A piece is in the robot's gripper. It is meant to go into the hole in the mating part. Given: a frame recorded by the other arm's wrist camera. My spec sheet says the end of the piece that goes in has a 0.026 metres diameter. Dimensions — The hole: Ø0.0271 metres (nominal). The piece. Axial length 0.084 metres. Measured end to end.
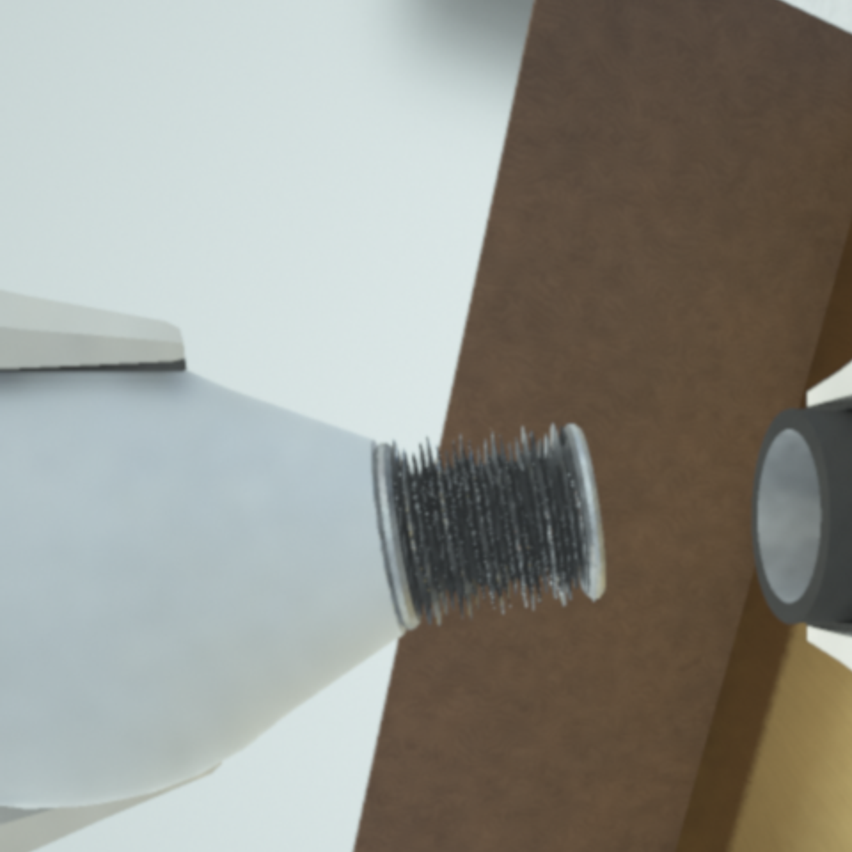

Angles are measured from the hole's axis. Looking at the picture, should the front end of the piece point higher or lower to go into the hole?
lower

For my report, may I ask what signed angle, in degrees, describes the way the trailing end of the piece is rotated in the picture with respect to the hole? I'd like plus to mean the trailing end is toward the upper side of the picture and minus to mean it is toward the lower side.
-8°

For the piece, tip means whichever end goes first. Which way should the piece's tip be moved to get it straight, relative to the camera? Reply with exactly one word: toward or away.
away

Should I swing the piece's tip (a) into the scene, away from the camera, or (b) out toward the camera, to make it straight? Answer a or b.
a

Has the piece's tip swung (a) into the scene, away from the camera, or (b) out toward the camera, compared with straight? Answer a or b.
b

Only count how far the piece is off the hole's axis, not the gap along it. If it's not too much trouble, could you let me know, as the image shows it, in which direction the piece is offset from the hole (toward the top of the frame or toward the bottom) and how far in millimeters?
Toward the top of the frame, 0.7 mm

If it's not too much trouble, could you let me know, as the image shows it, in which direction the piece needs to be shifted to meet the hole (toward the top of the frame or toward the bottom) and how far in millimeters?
Toward the bottom of the frame, 0.7 mm

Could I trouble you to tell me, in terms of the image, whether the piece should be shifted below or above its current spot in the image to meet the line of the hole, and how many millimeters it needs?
Below, 0.7 mm
